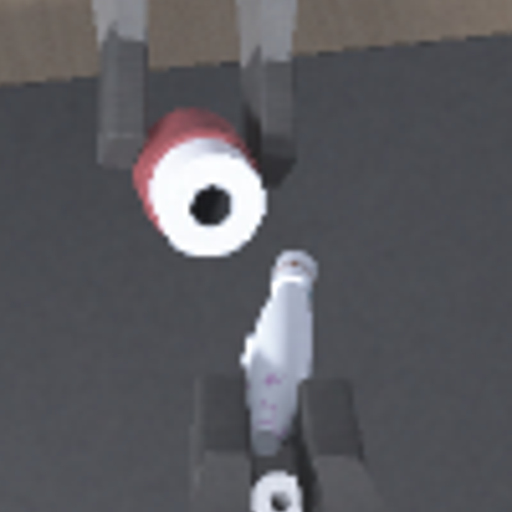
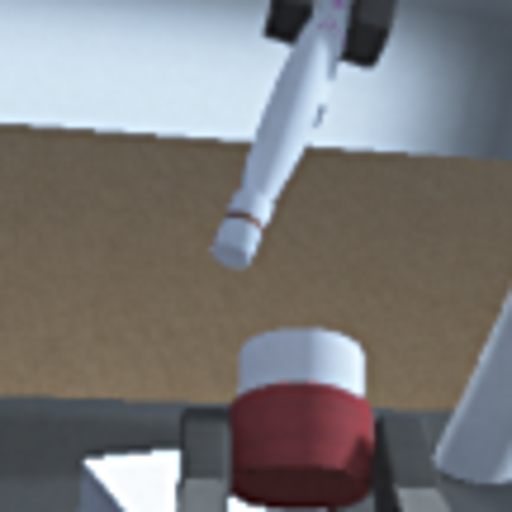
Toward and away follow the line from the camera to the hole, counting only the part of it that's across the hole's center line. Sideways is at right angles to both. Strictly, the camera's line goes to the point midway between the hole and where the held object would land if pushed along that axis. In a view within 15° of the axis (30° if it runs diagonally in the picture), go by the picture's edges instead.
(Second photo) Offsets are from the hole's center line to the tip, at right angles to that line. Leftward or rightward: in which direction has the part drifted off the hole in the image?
Leftward
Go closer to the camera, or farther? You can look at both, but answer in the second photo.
Closer.
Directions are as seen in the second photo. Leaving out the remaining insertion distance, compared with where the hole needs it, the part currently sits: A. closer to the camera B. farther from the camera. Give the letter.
B
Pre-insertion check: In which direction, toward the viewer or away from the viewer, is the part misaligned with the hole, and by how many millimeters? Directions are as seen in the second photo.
Away from the viewer, 1.9 mm
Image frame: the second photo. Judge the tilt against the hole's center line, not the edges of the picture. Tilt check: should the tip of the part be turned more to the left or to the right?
right
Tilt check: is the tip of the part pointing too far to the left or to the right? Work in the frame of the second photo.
left
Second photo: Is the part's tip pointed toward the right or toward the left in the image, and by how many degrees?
Toward the left, 18°
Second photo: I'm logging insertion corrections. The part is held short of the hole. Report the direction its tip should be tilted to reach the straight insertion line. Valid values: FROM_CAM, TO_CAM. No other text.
FROM_CAM
